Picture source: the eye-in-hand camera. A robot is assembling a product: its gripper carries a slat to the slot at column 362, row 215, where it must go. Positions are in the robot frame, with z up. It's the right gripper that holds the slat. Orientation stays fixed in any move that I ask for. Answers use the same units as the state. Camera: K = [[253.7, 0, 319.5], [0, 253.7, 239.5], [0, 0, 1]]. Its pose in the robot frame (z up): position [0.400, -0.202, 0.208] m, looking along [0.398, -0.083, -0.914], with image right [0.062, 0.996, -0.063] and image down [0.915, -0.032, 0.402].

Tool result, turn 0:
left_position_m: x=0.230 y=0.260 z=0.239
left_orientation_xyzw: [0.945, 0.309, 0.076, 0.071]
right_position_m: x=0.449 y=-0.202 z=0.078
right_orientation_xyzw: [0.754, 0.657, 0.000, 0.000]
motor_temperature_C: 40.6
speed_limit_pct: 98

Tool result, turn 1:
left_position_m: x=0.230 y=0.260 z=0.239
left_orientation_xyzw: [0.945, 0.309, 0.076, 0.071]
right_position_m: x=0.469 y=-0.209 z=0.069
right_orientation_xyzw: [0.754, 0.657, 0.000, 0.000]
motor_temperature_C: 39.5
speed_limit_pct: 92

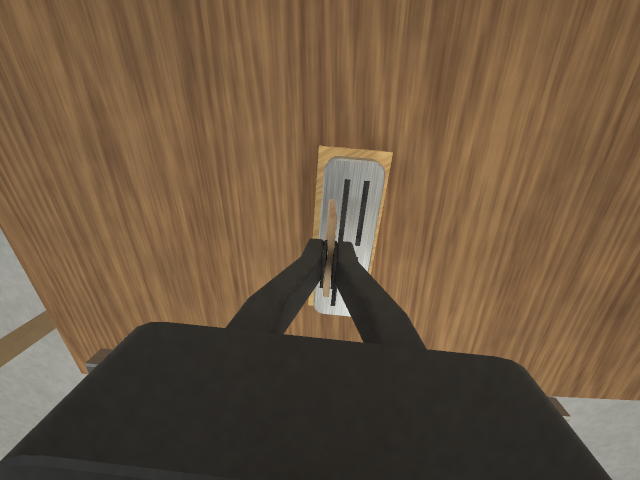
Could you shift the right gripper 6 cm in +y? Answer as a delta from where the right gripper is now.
x=0.000 y=0.060 z=0.000
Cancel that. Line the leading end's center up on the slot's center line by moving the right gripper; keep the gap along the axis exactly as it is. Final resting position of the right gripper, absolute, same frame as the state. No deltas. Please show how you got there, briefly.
Now at x=0.469 y=-0.209 z=0.069
Move by x=-0.008 y=0.025 z=0.000
x: 0.469 - 0.008 = 0.461
y: -0.209 + 0.025 = -0.184
z: 0.069 + 0.000 = 0.069
Answer: x=0.461 y=-0.184 z=0.069
